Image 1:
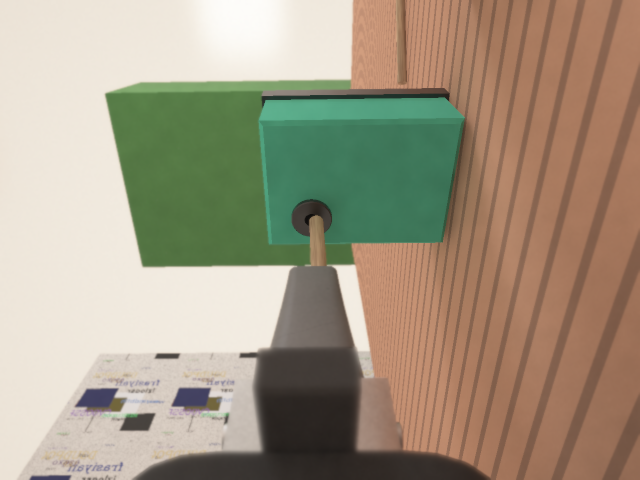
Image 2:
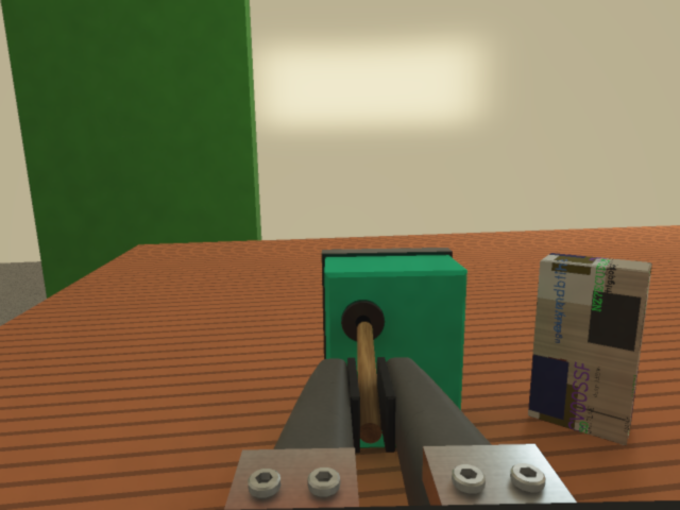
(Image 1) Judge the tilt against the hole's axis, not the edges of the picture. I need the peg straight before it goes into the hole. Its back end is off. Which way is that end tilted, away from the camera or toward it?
Away from the camera.

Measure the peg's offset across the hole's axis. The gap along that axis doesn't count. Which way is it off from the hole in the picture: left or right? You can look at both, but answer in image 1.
Right

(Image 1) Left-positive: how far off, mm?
-1.7 mm

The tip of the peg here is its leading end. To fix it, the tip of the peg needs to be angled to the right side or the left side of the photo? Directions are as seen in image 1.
It needs to be angled to the right side.
